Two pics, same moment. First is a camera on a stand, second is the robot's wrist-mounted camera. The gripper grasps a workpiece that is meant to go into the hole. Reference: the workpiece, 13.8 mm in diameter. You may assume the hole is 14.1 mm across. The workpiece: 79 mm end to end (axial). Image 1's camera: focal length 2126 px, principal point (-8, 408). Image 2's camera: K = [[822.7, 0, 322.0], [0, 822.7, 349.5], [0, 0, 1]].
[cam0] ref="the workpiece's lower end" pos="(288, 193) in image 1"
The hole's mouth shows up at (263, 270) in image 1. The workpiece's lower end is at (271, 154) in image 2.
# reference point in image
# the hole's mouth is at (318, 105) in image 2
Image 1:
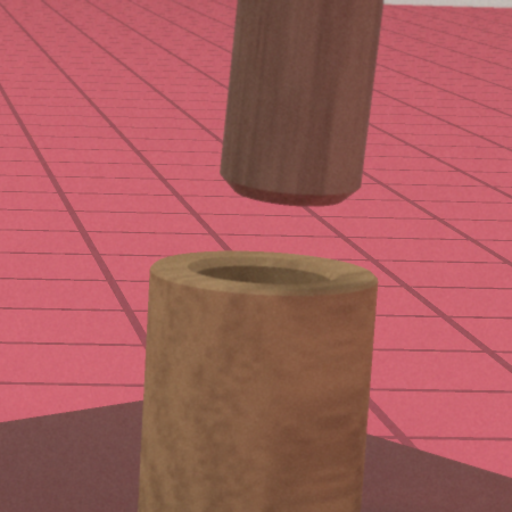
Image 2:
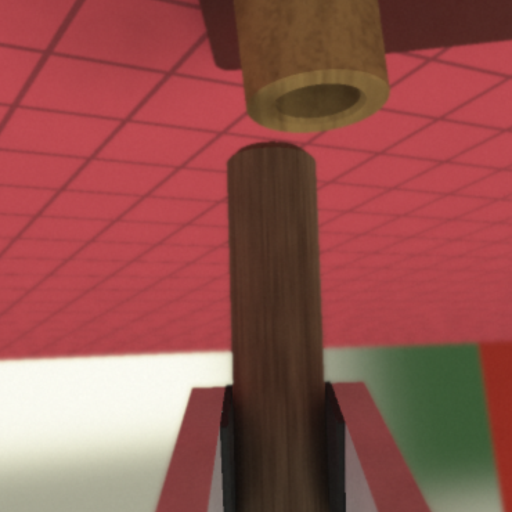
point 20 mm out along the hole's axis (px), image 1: (275, 76)
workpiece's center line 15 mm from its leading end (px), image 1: (305, 41)
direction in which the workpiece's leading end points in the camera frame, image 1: [-0.07, 0.95, 0.31]
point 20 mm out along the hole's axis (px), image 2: (333, 223)
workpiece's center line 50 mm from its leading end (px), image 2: (281, 480)
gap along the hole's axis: 9.5 mm
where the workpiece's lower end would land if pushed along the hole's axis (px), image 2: (264, 96)
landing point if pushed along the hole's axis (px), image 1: (282, 288)
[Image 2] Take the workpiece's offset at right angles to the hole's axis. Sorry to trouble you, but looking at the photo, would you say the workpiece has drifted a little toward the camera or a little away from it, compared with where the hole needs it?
toward
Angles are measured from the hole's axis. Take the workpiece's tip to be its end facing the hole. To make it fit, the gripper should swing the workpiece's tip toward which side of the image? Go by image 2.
Left
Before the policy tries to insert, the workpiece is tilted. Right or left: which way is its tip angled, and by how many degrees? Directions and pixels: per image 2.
Right, 5 degrees
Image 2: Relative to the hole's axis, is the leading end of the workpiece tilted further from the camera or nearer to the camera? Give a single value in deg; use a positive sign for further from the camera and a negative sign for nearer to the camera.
1
